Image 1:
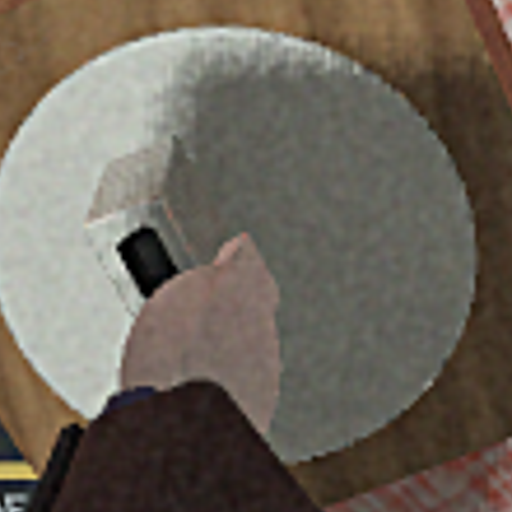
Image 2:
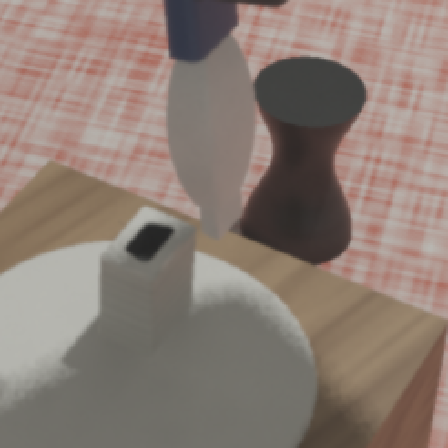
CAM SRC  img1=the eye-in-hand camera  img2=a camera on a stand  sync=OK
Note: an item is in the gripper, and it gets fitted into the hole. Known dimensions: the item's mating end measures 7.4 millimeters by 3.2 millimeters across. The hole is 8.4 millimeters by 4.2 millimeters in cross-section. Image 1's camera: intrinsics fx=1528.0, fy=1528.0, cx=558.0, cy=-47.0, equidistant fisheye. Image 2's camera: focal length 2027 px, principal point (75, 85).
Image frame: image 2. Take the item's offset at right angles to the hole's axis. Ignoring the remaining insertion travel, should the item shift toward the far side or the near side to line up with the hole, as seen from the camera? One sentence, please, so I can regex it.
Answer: It should shift toward the far side.
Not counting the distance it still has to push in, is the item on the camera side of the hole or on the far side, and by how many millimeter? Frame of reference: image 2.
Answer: On the camera side, 5 mm.
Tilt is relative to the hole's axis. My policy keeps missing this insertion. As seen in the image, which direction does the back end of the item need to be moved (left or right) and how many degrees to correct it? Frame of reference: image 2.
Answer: Right, 7 degrees
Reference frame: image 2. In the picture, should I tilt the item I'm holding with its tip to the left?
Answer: Yes
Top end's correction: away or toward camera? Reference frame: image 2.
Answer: toward
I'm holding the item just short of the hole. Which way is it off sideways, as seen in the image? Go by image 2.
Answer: Right.
